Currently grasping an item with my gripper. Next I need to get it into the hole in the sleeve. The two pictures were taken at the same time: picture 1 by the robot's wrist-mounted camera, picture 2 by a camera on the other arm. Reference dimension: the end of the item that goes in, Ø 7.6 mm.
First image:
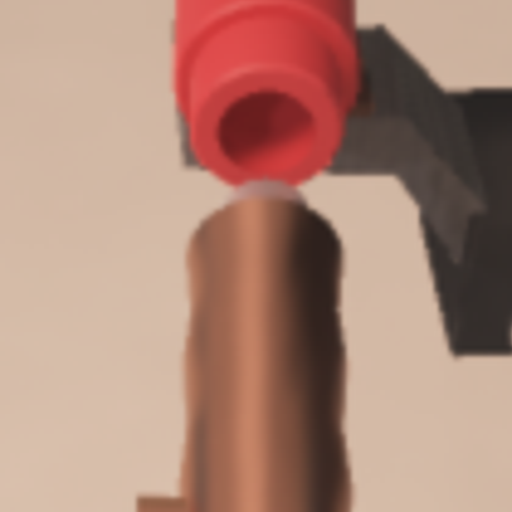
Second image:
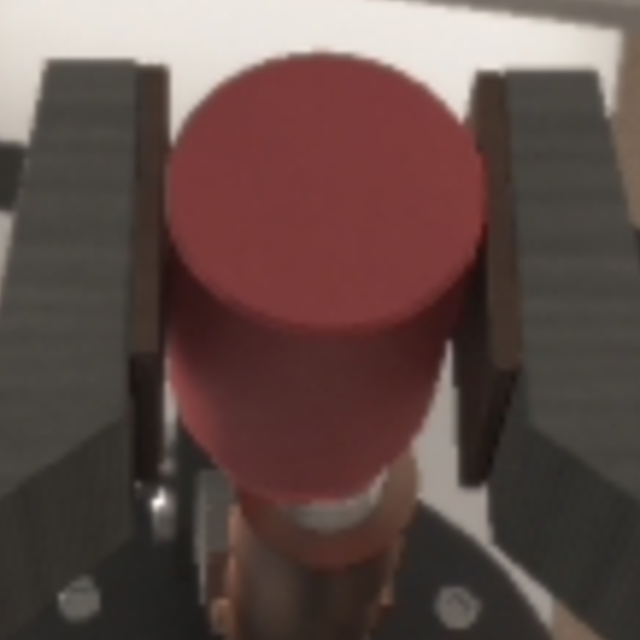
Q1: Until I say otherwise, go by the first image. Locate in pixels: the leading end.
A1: x=264, y=215

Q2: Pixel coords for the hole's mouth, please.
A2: x=266, y=133

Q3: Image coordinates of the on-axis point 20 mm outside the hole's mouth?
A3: x=268, y=303

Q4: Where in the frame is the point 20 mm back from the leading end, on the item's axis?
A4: x=264, y=394

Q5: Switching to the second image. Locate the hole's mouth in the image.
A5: x=297, y=408

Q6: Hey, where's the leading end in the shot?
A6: x=330, y=448

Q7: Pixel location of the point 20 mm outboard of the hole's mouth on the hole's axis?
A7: x=285, y=512

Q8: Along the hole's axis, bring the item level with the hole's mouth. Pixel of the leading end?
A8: x=337, y=407

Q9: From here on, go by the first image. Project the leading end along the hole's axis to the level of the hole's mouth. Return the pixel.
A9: x=264, y=157

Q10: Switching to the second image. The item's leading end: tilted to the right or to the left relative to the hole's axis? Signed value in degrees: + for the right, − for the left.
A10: 0

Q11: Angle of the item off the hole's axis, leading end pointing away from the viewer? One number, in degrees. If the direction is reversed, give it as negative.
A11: 0
